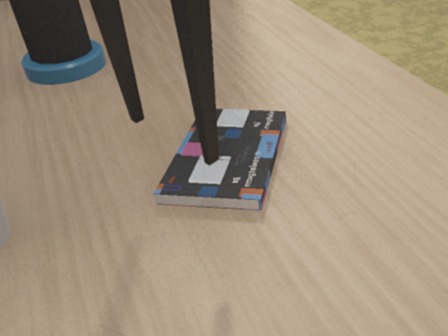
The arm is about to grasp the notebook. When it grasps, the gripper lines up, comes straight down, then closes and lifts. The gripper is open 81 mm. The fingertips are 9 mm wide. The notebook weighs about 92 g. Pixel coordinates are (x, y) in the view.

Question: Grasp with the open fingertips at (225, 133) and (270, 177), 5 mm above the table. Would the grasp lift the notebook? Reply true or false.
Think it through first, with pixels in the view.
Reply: Way in: a finger hits the notebook at (220, 129).
Answer: false
